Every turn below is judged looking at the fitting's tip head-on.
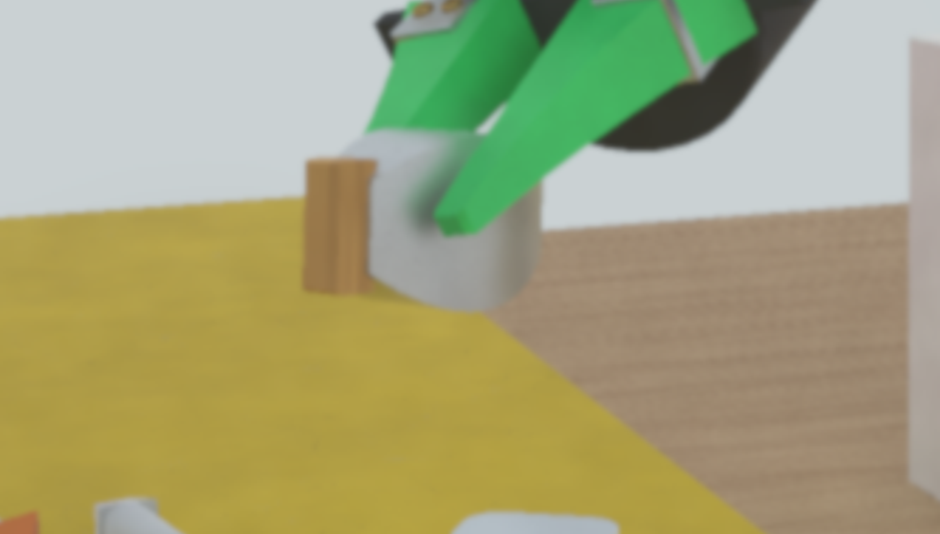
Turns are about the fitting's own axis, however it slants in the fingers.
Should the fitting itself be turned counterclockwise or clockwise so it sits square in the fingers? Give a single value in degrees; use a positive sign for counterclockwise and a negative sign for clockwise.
+9

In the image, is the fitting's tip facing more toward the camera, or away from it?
Toward
